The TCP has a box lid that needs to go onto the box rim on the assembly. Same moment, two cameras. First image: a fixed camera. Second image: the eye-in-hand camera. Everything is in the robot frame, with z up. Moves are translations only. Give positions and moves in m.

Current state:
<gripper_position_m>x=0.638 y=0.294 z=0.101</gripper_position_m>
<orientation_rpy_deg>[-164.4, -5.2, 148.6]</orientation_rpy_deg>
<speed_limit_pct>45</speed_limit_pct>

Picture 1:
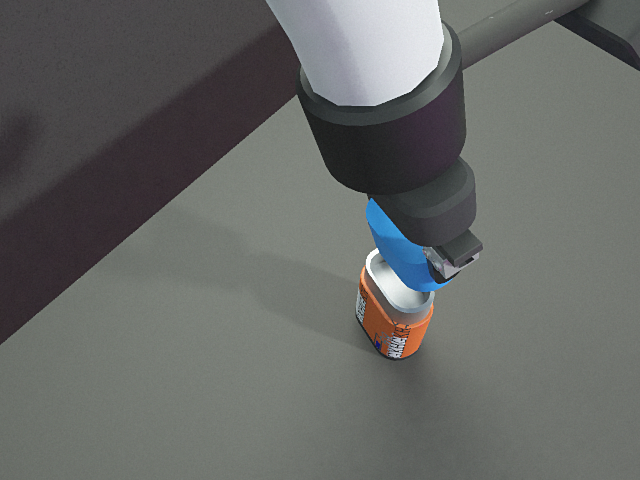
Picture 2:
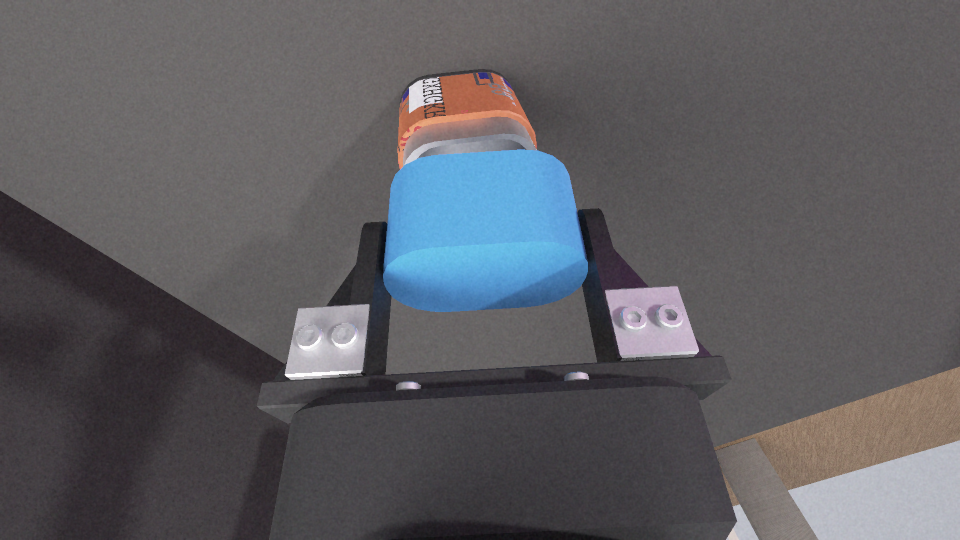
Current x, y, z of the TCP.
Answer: x=0.638 y=0.294 z=0.101

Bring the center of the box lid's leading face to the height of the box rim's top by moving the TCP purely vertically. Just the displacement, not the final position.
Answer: x=0.000 y=0.000 z=-0.024
